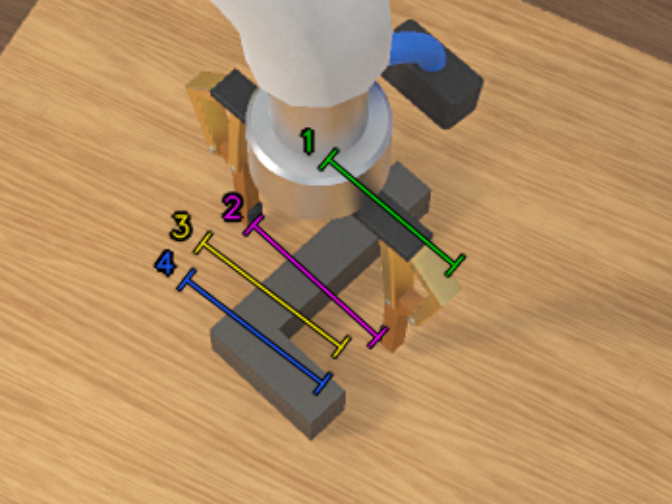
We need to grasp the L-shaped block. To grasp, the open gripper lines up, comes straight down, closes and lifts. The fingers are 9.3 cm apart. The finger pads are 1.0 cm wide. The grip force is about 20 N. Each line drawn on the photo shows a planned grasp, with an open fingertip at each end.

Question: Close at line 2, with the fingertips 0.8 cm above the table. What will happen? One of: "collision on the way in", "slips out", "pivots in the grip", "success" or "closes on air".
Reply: success
